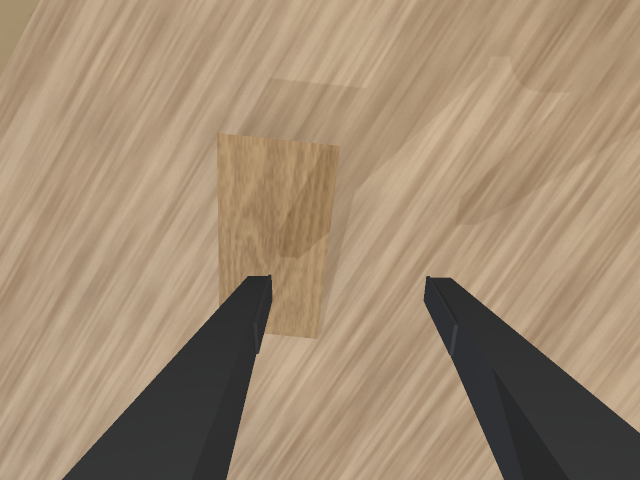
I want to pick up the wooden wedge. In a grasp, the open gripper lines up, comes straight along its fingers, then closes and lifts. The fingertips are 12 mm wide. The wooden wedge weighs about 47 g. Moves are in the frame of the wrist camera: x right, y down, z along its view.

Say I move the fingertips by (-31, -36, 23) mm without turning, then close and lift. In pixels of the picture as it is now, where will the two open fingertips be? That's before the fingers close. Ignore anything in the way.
(214, 206) and (346, 206)

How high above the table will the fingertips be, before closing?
8 mm

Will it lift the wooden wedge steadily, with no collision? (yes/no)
yes

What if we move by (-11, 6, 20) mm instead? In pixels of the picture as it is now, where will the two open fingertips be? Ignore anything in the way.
(254, 293) and (389, 294)
